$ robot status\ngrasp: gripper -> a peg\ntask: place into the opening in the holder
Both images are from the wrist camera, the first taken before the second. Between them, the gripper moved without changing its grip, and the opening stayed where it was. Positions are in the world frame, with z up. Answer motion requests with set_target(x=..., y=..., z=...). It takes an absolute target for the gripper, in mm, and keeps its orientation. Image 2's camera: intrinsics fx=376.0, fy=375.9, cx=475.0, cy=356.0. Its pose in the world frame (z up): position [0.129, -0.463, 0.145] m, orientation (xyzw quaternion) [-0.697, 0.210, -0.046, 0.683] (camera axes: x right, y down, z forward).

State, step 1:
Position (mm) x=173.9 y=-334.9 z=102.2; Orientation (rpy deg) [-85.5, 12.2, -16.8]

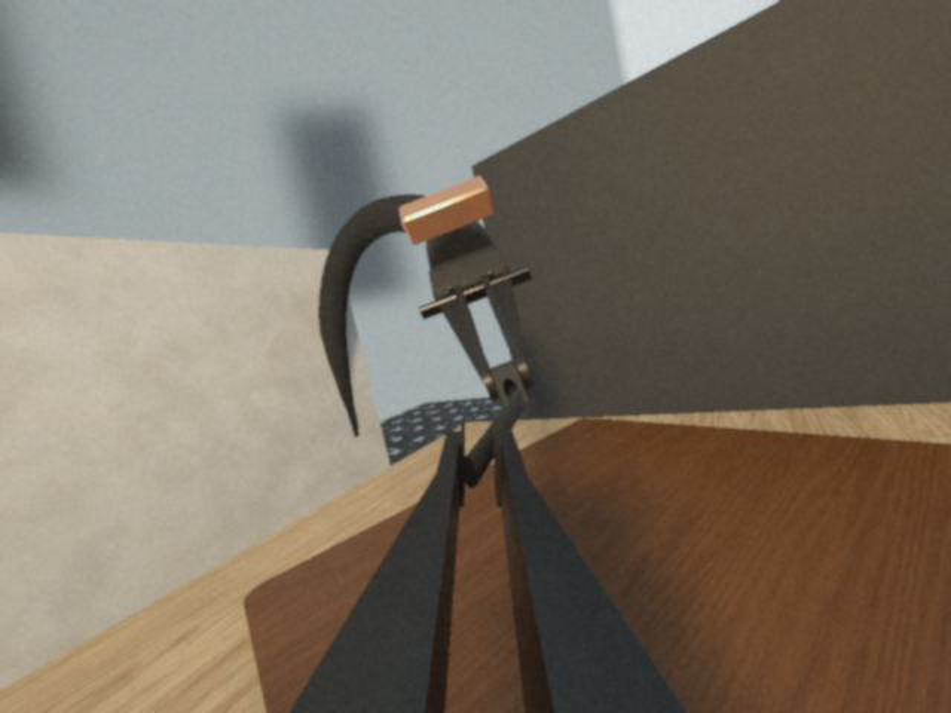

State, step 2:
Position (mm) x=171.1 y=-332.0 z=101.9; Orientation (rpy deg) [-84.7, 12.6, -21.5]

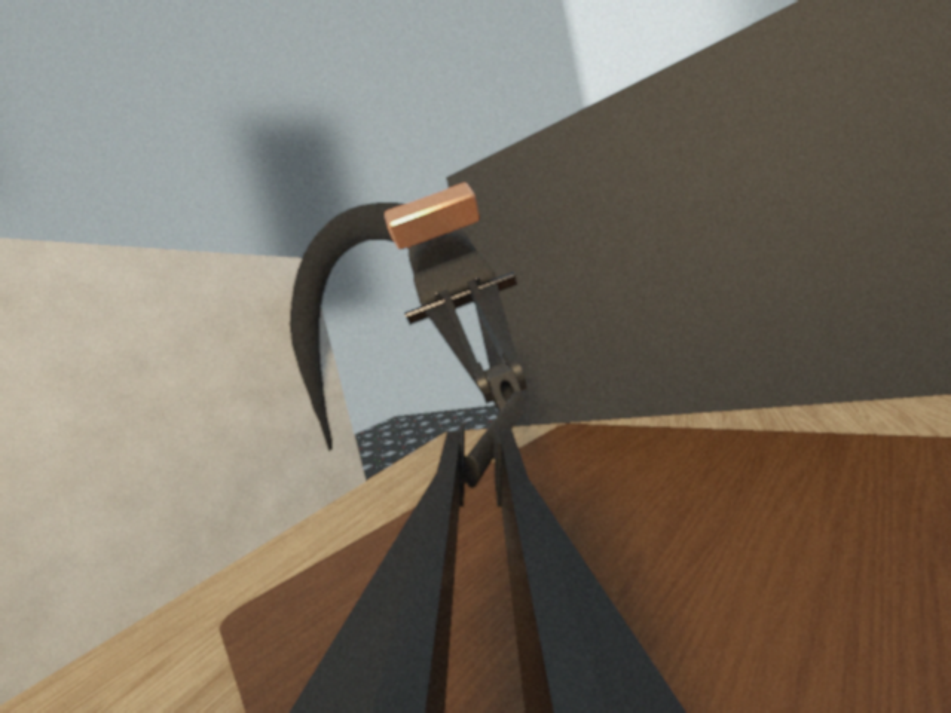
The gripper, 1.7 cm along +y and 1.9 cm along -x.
set_target(x=152.1, y=-315.0, z=101.9)

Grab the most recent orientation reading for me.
[-84.7, 12.6, -21.5]
